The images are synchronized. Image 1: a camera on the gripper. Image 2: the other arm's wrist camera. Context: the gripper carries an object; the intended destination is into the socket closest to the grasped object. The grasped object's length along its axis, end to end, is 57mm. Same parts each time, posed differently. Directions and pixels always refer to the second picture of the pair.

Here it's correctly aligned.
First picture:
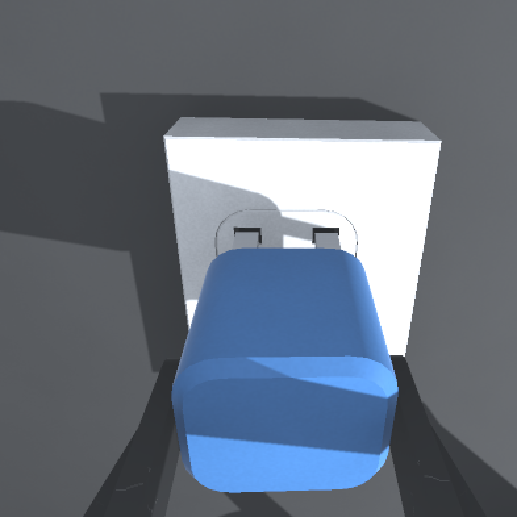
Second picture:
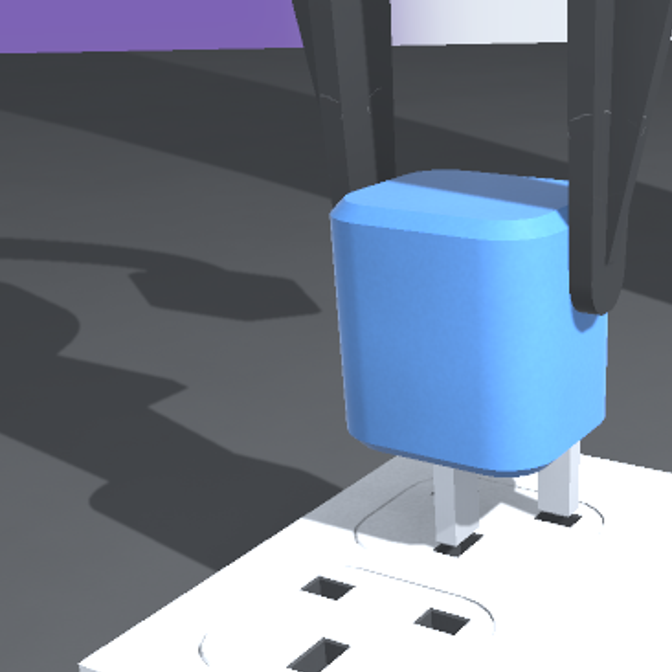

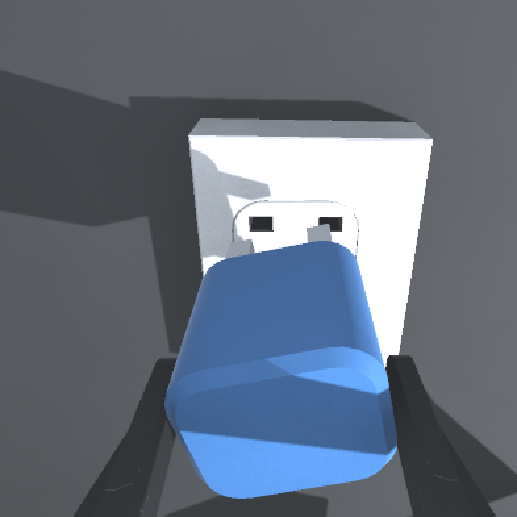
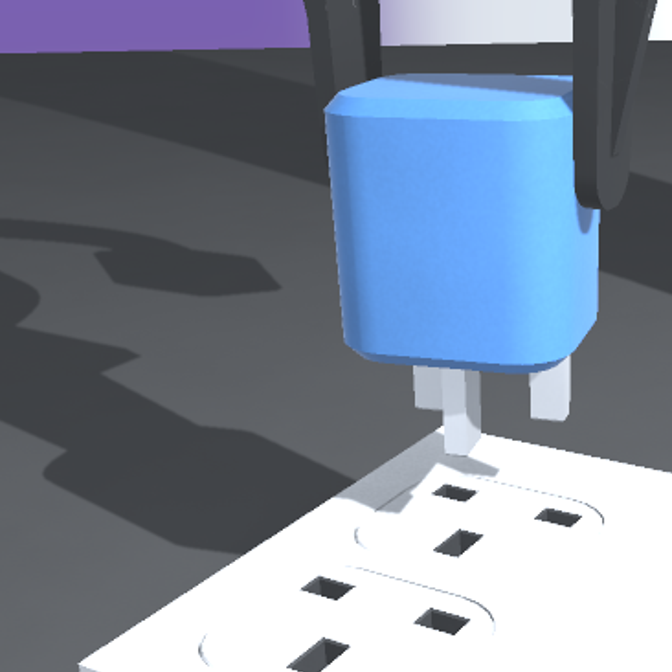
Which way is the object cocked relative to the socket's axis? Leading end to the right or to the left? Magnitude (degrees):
0 degrees
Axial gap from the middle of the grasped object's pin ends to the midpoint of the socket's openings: 16 mm

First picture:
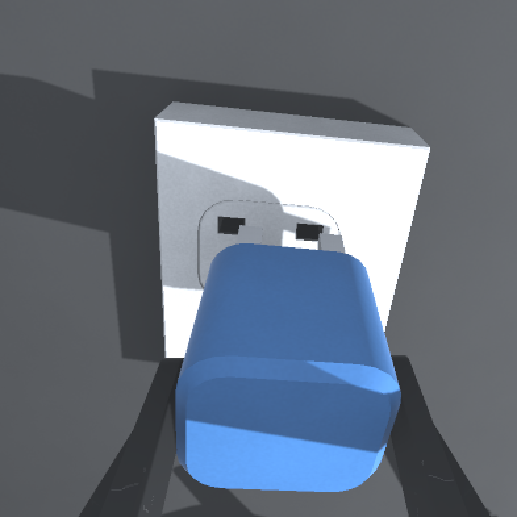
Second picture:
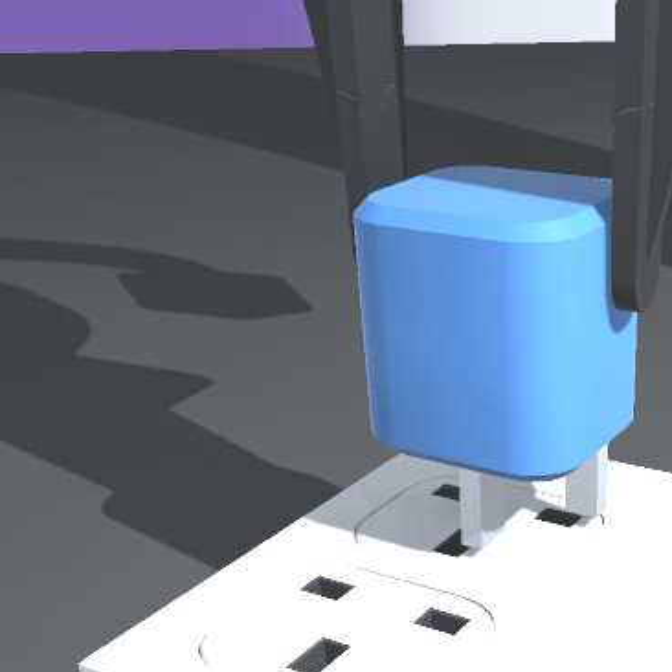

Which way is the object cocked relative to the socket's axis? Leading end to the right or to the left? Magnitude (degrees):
1 degree right
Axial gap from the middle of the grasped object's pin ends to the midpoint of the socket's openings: 2 mm

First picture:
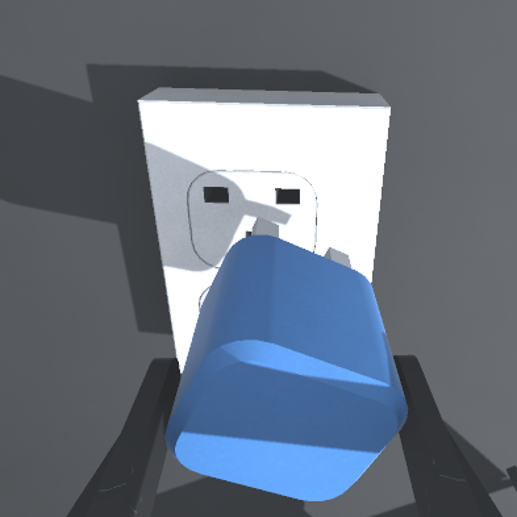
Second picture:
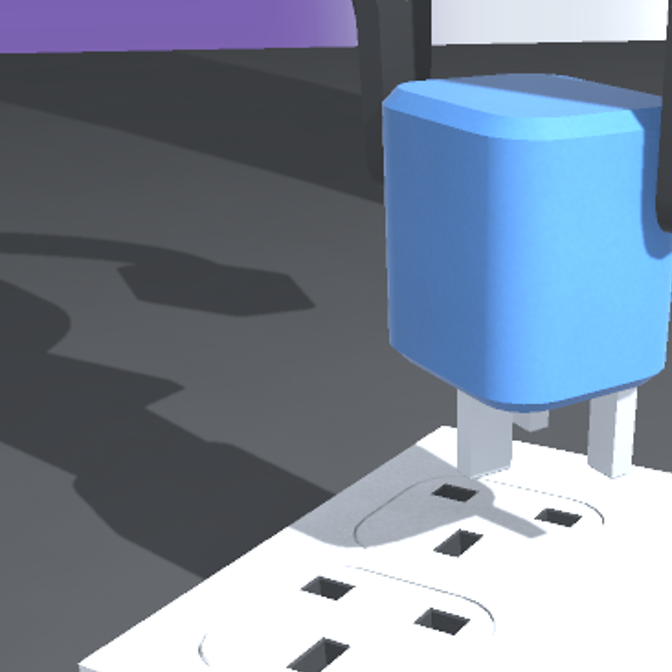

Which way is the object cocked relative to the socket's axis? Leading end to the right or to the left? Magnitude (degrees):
2 degrees left
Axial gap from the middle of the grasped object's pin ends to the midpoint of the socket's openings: 17 mm
